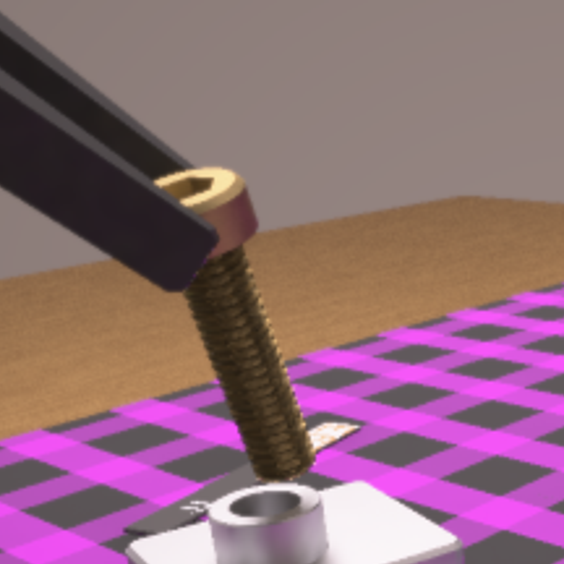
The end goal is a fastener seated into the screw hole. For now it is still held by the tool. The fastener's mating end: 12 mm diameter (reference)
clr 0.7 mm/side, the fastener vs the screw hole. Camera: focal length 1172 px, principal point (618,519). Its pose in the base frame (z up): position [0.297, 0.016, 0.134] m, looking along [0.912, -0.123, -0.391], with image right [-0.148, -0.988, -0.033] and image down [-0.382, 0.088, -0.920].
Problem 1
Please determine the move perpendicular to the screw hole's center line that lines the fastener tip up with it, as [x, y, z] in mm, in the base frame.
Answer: [0.2, 4.8, 0.0]

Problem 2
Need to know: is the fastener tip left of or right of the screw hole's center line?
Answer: right

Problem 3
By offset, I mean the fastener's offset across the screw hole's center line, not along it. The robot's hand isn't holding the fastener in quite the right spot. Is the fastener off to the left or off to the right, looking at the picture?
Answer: It's off to the right.

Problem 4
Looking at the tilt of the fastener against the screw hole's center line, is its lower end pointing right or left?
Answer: right

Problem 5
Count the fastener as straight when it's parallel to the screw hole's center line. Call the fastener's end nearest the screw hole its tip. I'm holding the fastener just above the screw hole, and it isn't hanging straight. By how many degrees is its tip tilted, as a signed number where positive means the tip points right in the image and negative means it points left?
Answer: 10°

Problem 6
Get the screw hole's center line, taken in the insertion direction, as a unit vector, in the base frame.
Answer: [0.00, 0.00, -1.00]

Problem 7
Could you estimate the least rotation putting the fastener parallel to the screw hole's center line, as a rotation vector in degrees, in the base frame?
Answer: [8, 14, 0]

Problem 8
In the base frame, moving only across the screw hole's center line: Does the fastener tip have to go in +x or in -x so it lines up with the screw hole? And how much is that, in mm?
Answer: +x, 0.2 mm

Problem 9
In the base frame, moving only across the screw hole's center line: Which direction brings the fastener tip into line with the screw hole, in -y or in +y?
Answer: +y

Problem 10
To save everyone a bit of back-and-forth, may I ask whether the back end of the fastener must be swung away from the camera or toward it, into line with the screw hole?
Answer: Away

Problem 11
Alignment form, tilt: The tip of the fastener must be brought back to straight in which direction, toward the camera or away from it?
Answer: The tip must be brought back 12° toward the camera.
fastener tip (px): (286,465)
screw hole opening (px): (265,503)
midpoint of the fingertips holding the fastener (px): (217,253)
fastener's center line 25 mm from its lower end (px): (241,346)
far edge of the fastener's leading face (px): (282,449)
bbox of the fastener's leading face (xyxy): [254, 447, 316, 483]
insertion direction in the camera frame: [0.03, 0.92, 0.39]
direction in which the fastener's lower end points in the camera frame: [0.13, 0.78, 0.61]
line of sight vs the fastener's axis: 59°
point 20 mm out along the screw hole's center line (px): (248,400)
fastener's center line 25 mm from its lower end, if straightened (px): (265,331)
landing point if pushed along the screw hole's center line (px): (291,501)
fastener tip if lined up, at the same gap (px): (259,467)
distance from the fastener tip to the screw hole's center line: 4.8 mm
